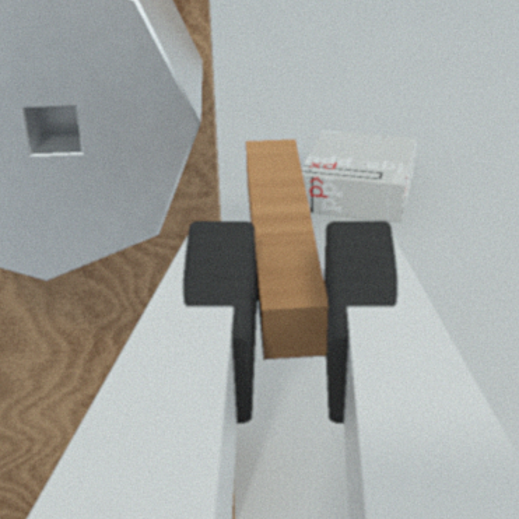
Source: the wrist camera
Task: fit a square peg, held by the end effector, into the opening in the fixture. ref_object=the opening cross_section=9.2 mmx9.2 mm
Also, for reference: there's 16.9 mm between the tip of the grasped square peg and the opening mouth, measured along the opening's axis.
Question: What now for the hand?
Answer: Swing the square peg's back end 5° nearer to the camera, pivoting on its leading end. Move the square peg 38.0 mm to the left and 7.4 mm further from the camera. Then slide it straight in.
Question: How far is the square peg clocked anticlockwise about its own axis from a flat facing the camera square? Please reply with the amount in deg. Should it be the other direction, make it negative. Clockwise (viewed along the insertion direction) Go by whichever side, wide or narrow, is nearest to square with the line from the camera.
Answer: -6
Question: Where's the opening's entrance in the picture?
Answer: [53, 130]
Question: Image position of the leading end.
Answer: [270, 161]
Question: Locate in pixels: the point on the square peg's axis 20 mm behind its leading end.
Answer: [280, 227]
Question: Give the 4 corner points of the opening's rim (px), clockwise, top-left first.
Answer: [23, 108], [75, 106], [81, 153], [31, 154]
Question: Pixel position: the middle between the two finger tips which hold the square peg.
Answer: [290, 264]
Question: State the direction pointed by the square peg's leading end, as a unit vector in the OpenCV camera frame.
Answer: [-0.09, -0.57, 0.82]
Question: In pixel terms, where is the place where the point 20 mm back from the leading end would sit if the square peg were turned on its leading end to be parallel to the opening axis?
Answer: [279, 217]
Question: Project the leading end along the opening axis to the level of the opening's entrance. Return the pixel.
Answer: [265, 124]
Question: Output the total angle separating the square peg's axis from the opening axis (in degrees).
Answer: 5°
